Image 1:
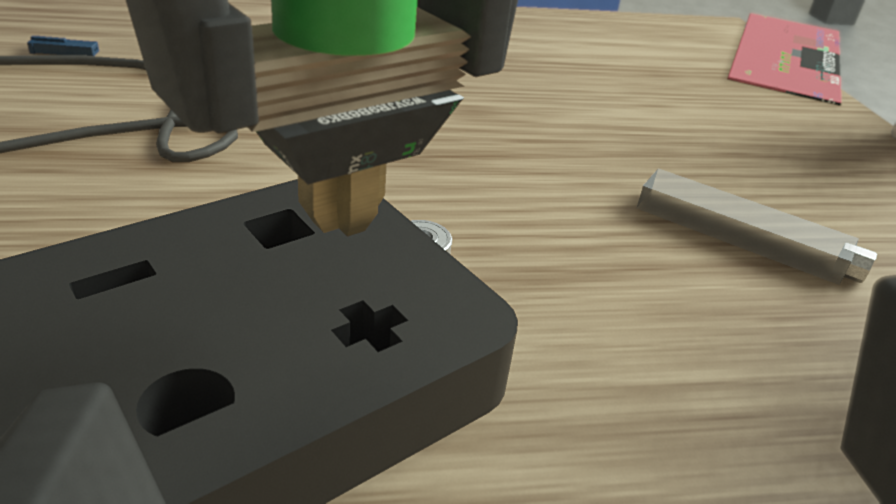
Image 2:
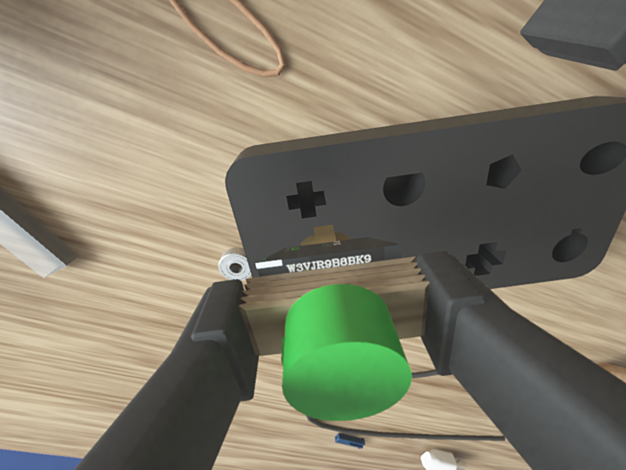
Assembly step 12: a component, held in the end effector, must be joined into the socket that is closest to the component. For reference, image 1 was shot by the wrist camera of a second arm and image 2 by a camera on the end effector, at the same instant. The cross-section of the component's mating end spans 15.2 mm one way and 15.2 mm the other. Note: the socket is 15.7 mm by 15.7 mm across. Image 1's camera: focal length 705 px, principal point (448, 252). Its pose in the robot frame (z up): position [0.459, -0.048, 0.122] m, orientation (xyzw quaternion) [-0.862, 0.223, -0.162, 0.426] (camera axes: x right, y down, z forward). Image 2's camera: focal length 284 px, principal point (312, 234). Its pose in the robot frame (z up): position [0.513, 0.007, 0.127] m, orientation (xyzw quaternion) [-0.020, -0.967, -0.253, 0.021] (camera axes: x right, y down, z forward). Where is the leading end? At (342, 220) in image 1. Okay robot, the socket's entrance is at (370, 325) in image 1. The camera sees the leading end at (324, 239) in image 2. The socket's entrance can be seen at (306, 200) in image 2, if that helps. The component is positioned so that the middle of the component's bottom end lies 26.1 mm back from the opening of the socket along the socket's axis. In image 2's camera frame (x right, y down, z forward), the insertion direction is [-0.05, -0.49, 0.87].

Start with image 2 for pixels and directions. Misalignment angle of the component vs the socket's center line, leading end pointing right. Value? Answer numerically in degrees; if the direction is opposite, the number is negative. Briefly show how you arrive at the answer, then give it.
Leading end at (324, 239)
50 mm back along its center line: (346, 381)
If it were straight, that would be at (348, 381)
The difference has a component of 2.6 px left
At about 5.66 px/mm, that's 2.6 / 5.66 = 0.5 mm
Its rear end leans asin(0.5 / 50) = 1° that way, so its leading end points right
Final answer: +1

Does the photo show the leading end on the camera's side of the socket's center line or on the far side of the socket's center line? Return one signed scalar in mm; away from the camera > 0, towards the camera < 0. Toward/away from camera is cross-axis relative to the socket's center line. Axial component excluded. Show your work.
Image 2: leading end at (324, 239), socket at (306, 200)
Image 1: leading end at (342, 220), socket at (370, 325)
Let g be the gap along the axis, d the offset away from image 2's camera, and s the offset to the right in image 2
s ≈ 4.7 mm
In image 2 it looks 13.1 mm out along the axis: 0.38 g + 0.92 d - 0.05 s = 13.1
In image 1 it looks 19.7 mm out along the axis: 0.74 g + 0.56 d - 0.36 s = 19.7
Solving: g = 26.1 mm, d = 3.7 mm
Final answer: +3.7

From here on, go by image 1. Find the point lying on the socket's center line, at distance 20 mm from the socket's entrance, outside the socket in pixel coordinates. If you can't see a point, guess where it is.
(372, 249)

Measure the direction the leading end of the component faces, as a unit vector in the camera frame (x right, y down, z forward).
[-0.10, 0.81, 0.58]

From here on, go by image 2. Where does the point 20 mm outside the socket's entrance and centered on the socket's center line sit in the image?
(308, 222)

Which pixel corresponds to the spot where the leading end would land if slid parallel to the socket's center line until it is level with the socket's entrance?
(319, 207)

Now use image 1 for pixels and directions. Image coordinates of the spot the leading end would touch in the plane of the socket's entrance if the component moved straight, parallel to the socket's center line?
(342, 323)
